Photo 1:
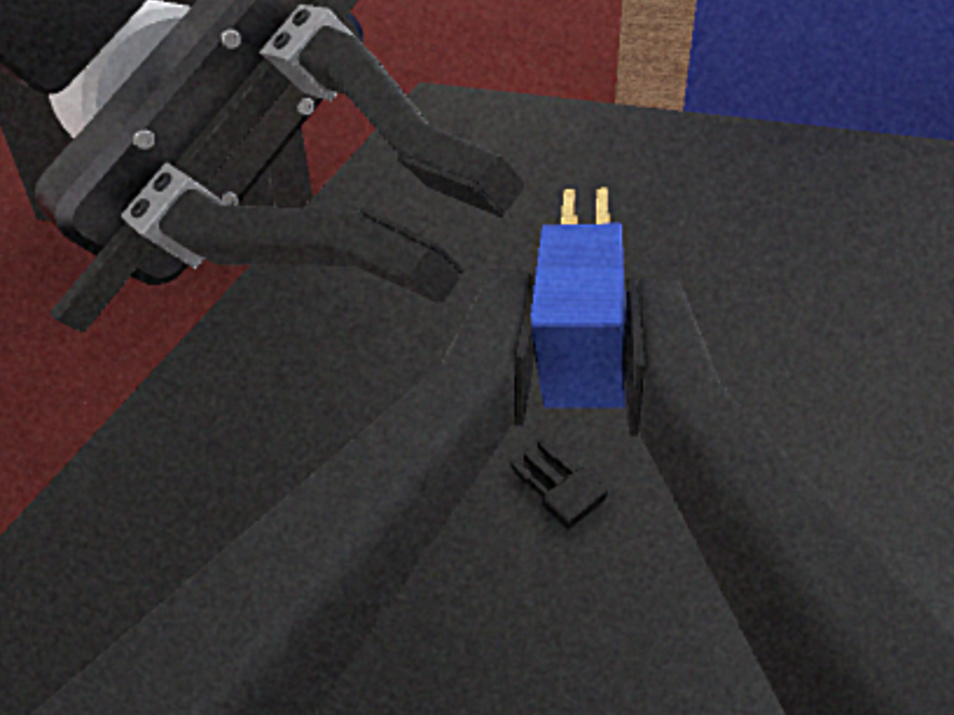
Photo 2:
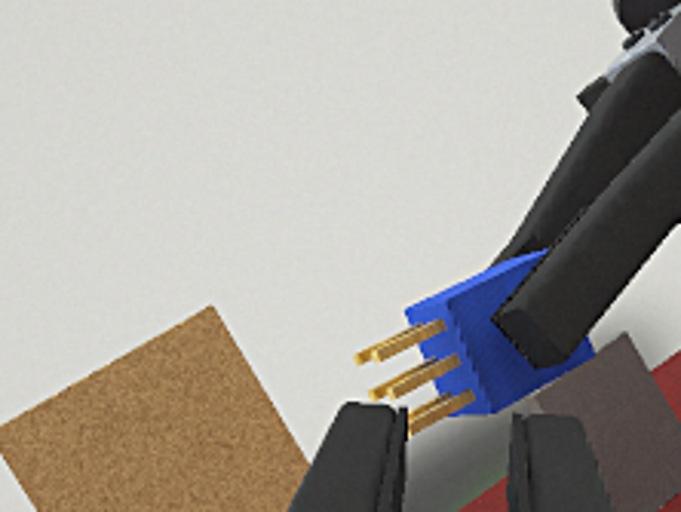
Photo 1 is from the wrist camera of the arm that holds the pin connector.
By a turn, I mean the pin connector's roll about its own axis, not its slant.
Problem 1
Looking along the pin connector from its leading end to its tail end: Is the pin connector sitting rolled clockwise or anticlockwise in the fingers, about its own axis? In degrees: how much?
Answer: 6° clockwise
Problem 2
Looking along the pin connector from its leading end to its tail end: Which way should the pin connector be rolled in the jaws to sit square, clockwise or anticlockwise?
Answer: Anticlockwise
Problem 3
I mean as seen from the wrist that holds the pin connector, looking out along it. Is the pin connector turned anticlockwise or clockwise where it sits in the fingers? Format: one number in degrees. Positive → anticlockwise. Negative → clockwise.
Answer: 6
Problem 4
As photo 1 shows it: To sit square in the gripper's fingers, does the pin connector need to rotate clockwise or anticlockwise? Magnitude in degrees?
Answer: 6° clockwise
